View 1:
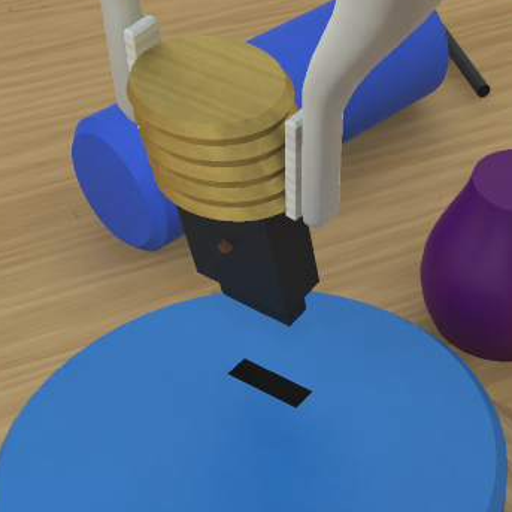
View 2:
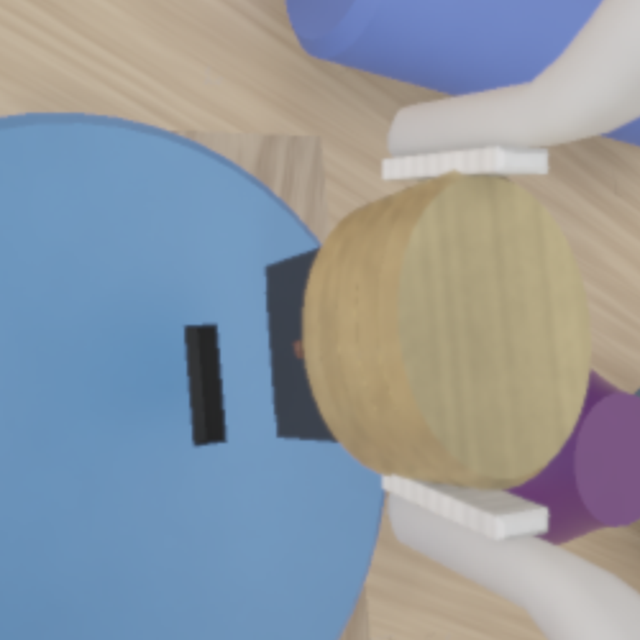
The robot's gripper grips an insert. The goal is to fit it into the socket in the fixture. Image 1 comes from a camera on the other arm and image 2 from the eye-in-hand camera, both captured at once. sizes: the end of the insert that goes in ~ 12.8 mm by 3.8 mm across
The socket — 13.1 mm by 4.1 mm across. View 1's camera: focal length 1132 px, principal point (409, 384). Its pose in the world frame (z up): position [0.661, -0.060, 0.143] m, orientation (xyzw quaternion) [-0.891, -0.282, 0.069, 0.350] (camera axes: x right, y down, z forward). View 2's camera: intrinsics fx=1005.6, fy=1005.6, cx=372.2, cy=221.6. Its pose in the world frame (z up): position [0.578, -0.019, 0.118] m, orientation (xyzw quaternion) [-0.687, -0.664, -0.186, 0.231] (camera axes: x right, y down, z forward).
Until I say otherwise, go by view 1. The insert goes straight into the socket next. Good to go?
No. Swing the insert's back end 5.0° right and 5.5° to the far side, pivoting on its tip. Move the insert 1 mm left and 5 mm to the near side. Then guide it straight in.
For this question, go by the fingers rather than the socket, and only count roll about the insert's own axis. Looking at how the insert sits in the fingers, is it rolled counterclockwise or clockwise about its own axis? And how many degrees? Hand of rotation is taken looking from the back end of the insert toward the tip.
Counterclockwise, 0.8°
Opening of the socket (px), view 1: (269, 382)
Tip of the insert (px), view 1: (264, 302)
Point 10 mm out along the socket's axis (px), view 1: (263, 333)
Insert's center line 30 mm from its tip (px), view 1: (222, 140)
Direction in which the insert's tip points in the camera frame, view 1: [0.07, 0.62, 0.78]
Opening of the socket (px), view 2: (205, 384)
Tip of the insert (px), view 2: (286, 350)
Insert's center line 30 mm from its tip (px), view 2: (430, 332)
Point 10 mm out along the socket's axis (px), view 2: (246, 380)
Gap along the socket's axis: 12 mm
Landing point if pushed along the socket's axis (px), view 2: (235, 357)
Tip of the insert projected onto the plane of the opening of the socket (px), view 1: (272, 361)
